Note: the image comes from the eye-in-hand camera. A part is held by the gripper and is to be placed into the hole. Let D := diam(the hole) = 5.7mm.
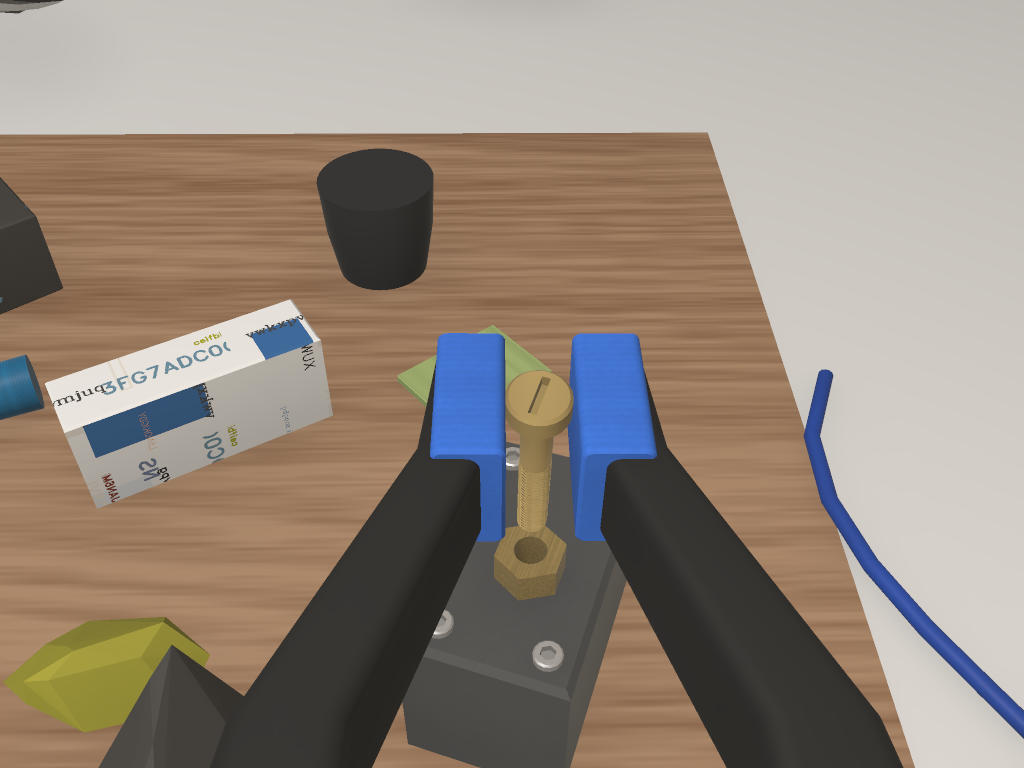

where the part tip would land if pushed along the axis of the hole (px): [530, 548]
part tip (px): [531, 519]
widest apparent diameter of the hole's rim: 34 px
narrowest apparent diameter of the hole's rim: 27 px
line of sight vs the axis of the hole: 37.2°
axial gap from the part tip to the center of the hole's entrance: 8 mm
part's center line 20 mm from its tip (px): [535, 453]
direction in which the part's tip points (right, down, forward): [-0.02, 0.60, 0.80]
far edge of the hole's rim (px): [531, 536]
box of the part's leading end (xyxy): [517, 506, 546, 532]
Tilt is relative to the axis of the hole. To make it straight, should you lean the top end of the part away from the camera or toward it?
away
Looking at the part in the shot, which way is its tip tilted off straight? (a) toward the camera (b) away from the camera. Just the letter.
b
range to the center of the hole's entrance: 17.1 cm
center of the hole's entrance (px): [530, 550]
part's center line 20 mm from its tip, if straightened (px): [534, 435]
